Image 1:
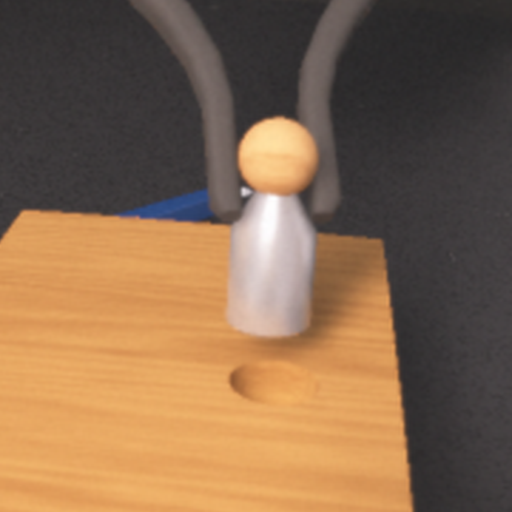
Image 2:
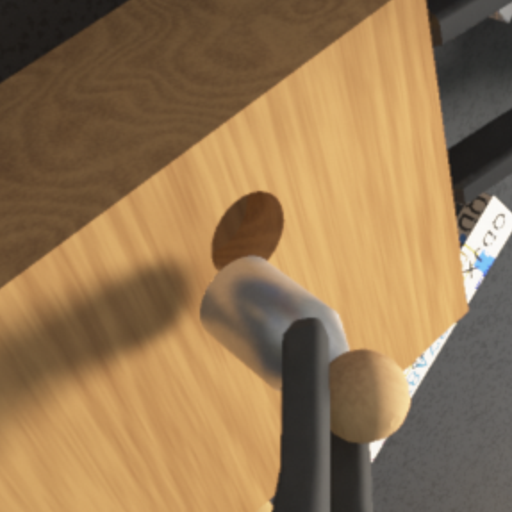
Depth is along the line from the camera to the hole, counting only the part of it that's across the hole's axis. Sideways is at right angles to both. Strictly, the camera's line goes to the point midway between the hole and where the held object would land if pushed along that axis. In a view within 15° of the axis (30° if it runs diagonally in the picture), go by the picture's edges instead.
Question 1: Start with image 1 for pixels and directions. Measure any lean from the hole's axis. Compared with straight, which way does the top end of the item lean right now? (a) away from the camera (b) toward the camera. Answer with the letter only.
a

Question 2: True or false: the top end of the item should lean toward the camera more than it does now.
True

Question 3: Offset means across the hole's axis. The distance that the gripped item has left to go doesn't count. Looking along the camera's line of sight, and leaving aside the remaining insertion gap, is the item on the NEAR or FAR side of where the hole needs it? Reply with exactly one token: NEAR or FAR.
FAR

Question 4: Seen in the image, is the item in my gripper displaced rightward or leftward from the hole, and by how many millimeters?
Leftward, 2 mm
